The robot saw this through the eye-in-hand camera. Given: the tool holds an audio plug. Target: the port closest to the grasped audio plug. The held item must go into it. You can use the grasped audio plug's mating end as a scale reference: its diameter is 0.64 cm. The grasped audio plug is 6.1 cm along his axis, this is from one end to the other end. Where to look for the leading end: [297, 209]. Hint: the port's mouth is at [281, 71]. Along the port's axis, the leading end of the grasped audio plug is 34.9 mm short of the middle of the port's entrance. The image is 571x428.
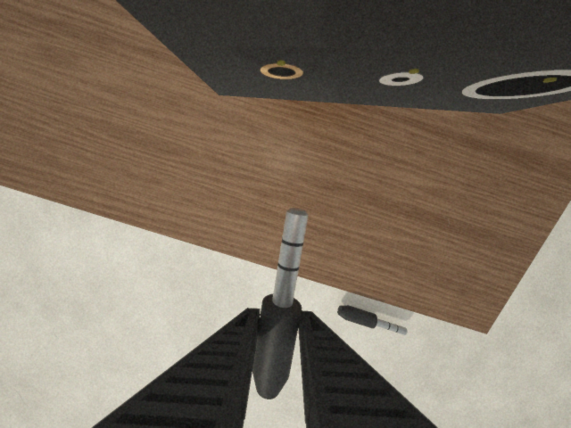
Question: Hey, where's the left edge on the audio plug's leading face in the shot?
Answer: [290, 208]
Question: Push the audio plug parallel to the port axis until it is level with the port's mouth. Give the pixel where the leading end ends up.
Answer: [310, 73]
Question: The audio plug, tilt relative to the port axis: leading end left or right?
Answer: right
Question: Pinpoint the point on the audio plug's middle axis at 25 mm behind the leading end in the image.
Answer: [284, 289]
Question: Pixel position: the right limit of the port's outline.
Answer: [295, 72]
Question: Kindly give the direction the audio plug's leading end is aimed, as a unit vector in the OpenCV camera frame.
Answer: [0.15, -0.97, -0.20]
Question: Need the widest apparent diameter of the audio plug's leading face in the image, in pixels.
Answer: 16
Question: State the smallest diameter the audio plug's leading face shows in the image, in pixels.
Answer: 3
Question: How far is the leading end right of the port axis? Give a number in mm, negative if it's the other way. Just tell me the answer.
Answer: 7.3
